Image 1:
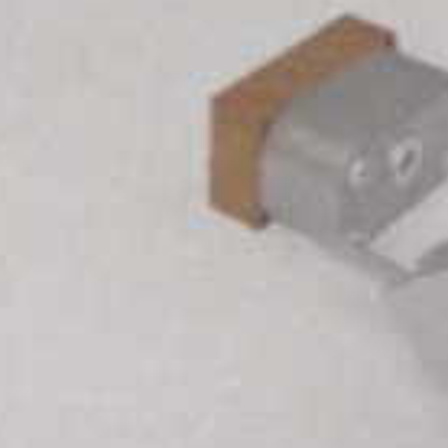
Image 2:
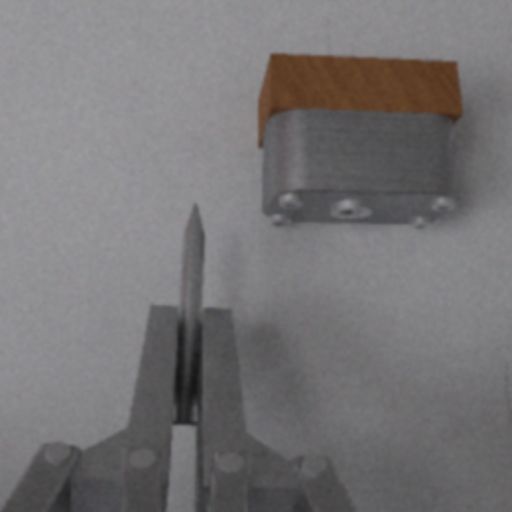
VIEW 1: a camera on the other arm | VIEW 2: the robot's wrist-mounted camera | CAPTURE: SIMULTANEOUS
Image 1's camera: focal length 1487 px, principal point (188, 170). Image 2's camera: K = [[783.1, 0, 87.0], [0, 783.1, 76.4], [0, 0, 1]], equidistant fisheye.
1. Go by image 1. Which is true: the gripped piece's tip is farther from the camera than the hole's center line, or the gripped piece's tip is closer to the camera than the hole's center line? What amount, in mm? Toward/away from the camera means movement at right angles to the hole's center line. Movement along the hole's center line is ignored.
33.5 mm closer
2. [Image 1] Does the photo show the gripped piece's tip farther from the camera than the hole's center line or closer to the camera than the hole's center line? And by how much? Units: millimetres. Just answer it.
33.5 mm closer
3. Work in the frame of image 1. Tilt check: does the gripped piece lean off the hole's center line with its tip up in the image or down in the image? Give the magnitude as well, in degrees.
0 deg
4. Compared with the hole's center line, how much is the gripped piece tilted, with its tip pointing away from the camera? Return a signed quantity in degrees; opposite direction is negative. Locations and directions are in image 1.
0
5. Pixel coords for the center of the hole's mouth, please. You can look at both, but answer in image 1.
(408, 162)
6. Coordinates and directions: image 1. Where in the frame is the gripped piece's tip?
(297, 229)
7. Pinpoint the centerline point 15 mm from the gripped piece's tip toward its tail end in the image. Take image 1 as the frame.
(358, 260)
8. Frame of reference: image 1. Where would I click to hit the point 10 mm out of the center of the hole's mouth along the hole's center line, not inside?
(446, 180)
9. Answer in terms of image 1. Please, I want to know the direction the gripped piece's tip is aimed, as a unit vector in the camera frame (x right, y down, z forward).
[-0.75, -0.38, 0.54]
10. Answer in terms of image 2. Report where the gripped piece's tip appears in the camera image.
(195, 203)
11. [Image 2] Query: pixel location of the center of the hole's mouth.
(351, 213)
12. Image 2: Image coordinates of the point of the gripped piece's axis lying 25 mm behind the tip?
(190, 304)
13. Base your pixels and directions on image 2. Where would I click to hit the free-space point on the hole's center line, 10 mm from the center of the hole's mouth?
(352, 251)
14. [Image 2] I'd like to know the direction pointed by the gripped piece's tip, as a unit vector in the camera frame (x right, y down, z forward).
[0.09, -0.90, 0.42]
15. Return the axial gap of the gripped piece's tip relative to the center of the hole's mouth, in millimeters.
0.1
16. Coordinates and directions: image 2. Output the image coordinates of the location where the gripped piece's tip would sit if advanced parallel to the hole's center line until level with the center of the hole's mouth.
(195, 202)
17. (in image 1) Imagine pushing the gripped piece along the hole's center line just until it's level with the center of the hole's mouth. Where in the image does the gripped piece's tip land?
(296, 228)
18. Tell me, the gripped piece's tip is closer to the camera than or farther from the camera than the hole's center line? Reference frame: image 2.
Closer
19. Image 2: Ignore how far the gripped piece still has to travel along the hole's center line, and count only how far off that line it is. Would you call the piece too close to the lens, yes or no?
Yes
